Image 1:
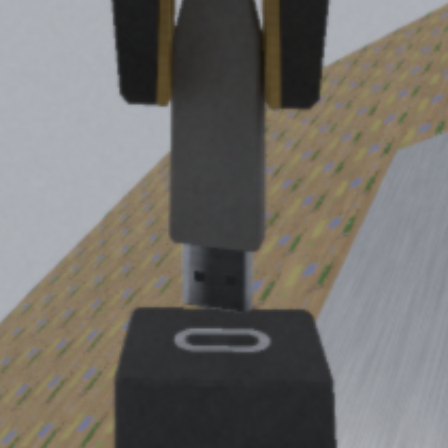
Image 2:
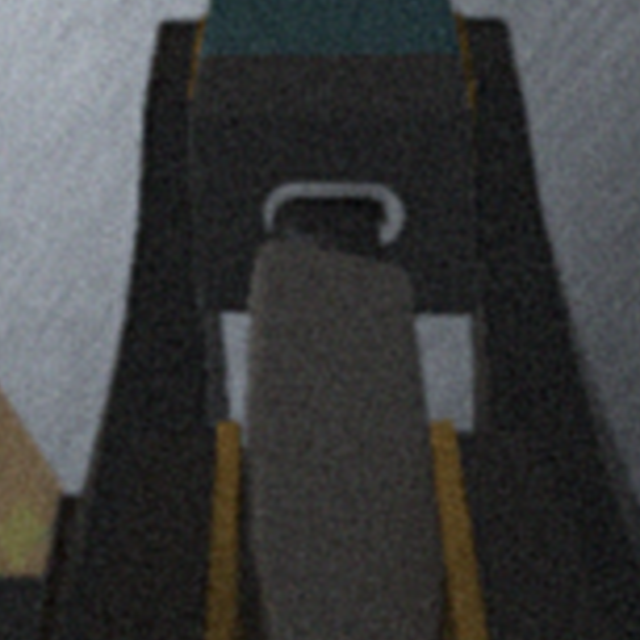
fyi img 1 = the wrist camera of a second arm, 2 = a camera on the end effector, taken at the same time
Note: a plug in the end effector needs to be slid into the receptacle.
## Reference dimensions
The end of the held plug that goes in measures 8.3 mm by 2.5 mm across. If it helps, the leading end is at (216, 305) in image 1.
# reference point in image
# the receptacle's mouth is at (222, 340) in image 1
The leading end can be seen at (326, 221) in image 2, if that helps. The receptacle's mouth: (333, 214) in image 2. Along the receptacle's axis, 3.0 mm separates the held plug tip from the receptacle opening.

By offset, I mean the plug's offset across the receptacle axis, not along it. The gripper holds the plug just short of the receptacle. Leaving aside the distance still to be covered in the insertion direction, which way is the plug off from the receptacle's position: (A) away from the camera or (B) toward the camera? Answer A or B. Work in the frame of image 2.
B
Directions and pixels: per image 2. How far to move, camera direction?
1.4 mm away from the camera.
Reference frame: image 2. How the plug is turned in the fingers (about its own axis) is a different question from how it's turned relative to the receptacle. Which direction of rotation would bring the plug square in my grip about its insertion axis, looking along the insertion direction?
Counterclockwise
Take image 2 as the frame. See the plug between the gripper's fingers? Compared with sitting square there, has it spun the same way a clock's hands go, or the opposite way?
It has spun the same way as a clock's hands, by 13°.
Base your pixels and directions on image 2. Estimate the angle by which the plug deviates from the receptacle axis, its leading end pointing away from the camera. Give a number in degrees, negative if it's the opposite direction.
1
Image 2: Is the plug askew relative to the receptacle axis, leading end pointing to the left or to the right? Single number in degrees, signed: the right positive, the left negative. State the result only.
-2
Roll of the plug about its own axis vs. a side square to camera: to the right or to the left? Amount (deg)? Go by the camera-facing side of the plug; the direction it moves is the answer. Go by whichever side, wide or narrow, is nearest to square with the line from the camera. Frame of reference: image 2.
13° right
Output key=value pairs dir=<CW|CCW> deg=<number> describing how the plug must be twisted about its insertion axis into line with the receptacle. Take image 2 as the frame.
dir=CCW deg=13
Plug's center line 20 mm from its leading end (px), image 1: (218, 125)
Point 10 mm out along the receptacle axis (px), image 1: (219, 245)
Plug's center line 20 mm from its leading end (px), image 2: (336, 433)
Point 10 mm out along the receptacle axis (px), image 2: (334, 307)
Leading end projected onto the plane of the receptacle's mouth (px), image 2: (326, 195)
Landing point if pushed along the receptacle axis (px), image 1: (217, 333)
